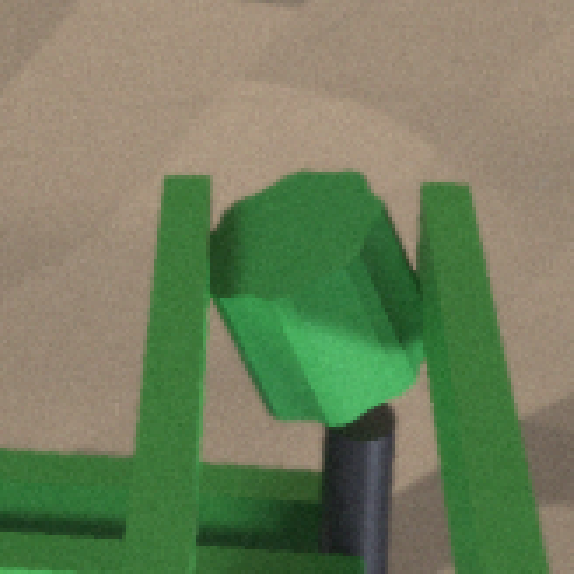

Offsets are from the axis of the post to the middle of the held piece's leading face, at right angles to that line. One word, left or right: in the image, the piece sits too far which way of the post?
left

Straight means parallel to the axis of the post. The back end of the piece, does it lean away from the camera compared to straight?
No

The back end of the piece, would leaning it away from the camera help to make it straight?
Yes

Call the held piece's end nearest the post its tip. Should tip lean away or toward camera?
toward

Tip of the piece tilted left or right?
Right
